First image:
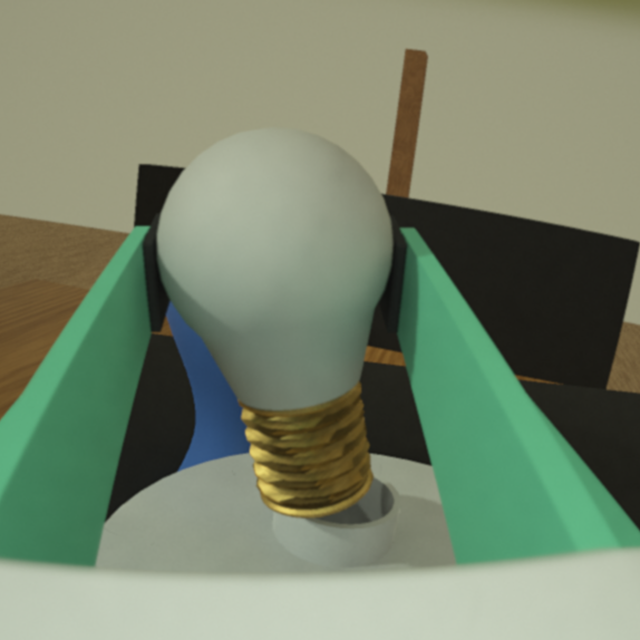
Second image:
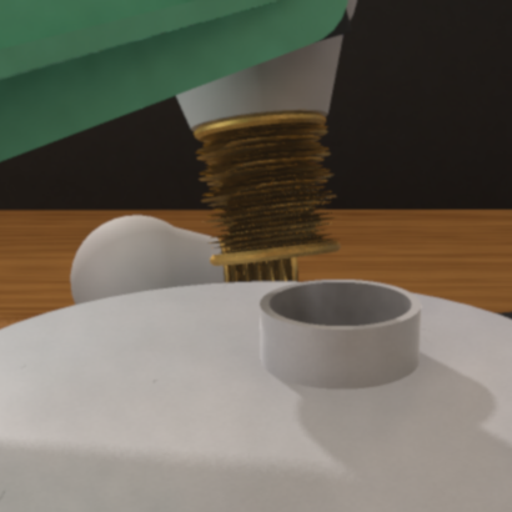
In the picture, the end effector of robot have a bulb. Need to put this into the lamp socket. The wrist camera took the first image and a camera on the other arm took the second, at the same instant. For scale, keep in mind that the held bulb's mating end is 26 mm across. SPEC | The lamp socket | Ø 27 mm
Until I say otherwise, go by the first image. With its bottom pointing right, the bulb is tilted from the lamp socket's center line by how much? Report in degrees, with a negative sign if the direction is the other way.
+15
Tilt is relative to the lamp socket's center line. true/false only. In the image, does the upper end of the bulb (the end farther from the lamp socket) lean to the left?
true
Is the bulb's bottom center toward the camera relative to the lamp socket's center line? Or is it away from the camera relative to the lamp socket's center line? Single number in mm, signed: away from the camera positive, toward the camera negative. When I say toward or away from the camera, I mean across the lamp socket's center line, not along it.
-11.5
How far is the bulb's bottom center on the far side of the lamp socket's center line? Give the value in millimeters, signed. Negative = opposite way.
-11.5
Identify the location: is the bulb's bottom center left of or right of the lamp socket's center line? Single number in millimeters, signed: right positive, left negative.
-5.6
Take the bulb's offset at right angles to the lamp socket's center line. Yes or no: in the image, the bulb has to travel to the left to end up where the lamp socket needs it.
No
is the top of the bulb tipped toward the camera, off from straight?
yes
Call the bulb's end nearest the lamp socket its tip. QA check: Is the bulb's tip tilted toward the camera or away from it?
The tip is tilted 4° away from the camera.
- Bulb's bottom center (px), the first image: [316, 486]
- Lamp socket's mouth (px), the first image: [339, 493]
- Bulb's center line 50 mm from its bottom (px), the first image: [278, 267]
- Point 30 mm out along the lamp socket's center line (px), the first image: [357, 379]
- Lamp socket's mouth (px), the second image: [340, 302]
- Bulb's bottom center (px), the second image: [275, 258]
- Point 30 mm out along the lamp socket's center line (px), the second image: [341, 143]
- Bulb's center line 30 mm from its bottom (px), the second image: [257, 101]
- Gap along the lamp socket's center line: 7.6 mm
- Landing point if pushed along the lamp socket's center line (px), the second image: [276, 296]
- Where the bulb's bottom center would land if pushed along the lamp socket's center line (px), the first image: [312, 514]
